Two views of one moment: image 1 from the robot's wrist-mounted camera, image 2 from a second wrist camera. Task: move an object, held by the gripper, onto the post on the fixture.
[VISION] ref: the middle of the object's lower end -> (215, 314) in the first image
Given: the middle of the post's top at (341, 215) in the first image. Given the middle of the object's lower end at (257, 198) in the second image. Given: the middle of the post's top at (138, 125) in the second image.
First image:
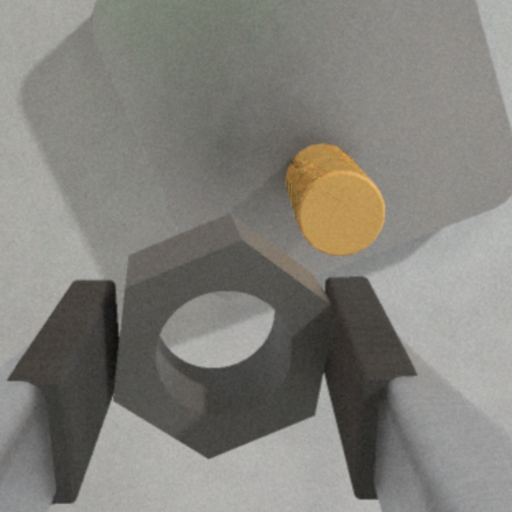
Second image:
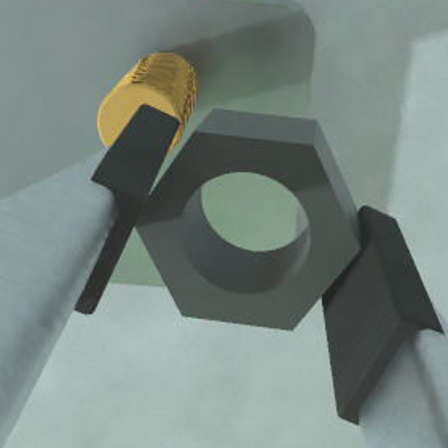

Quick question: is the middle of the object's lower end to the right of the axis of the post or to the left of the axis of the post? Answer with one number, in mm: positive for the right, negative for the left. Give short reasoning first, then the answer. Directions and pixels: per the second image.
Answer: Leading end at (257, 198), post at (138, 125)
Gap along the axis ≈ 34.6 mm
Pushed straight on, it lands at (260, 140)
Its miss has a component of 120.1 px to the right
Scale that way ≈ 4.36 px/mm
Offset = 120.1 / 4.36 = 27.5 mm
=> 27.5
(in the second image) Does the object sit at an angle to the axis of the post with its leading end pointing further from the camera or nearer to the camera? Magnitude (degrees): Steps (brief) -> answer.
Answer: Leading end at (257, 198)
10 mm back along its center line: (250, 218)
If it were straight, that would be at (256, 221)
The difference has a component of 0.6 px nearer to the camera
At about 5.46 px/mm, that's 0.6 / 5.46 = 0.1 mm
Its back end leans asin(0.1 / 10) = 1° that way, so its leading end points further from the camera
=> further, 1°
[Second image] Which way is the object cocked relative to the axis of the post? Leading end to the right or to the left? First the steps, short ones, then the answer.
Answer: Leading end at (257, 198)
10 mm back along its center line: (250, 218)
If it were straight, that would be at (256, 221)
The difference has a component of 6.6 px to the left
At about 5.87 px/mm, that's 6.6 / 5.87 = 1.1 mm
Its back end leans asin(1.1 / 10) = 6° that way, so its leading end points to the right
=> right
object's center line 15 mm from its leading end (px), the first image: (223, 349)
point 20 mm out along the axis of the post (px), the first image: (356, 240)
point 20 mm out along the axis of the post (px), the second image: (120, 153)
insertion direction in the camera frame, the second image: [-0.01, -0.32, 0.95]
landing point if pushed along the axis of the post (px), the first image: (220, 255)
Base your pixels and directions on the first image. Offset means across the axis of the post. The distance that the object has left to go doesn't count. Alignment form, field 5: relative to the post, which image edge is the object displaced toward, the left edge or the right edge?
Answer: Left edge
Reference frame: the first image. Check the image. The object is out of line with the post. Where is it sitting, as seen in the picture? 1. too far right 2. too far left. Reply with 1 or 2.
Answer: 2
